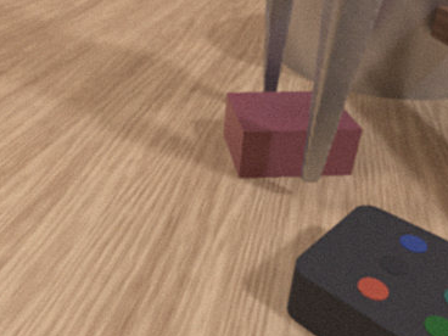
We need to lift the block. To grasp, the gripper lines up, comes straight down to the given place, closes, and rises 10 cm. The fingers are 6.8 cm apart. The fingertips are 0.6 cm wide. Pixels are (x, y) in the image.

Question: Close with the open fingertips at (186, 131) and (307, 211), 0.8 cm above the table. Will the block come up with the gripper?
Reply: No
